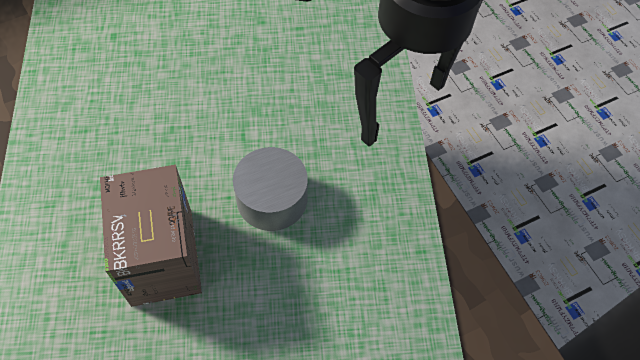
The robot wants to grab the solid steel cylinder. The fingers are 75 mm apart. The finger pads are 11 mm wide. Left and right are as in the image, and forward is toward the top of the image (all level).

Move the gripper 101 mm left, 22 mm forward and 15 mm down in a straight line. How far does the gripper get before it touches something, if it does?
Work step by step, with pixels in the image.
Path of the gripper's tip: (403, 111) to (284, 100)
Height above the table: 87 mm to 72 mm
Nothing is in the way.
Answer: All the way
